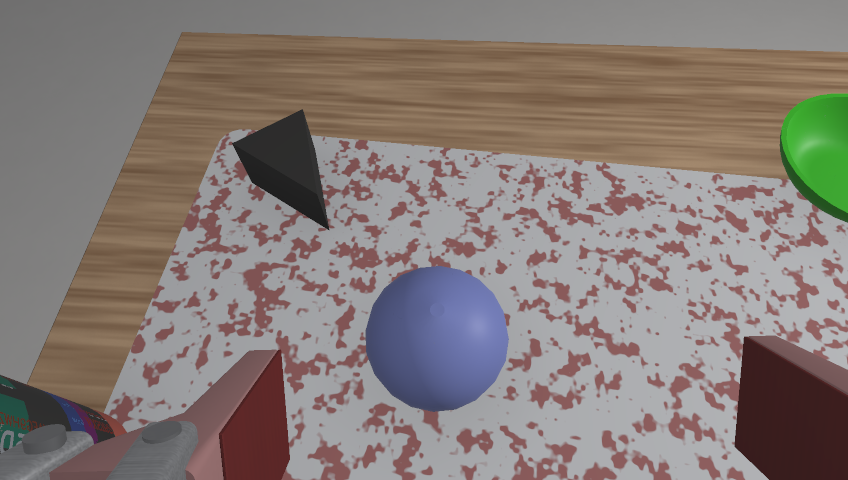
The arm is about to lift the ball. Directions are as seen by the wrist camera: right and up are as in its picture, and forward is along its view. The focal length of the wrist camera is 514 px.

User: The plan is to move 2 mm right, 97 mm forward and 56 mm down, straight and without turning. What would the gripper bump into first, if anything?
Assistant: Nothing

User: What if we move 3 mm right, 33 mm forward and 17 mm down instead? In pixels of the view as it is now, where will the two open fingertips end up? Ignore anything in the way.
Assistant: (330, 430) and (672, 420)

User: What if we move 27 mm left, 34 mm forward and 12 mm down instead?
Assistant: (216, 409) and (556, 400)

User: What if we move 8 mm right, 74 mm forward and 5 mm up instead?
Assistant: (368, 321) and (630, 314)

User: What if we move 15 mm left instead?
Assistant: (210, 405) and (662, 392)

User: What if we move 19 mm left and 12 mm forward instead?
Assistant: (213, 388) and (618, 376)

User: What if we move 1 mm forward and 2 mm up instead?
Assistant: (286, 394) and (736, 381)

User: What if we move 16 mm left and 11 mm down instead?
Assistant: (203, 458) and (655, 445)

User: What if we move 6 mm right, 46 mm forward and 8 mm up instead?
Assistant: (348, 326) and (660, 317)
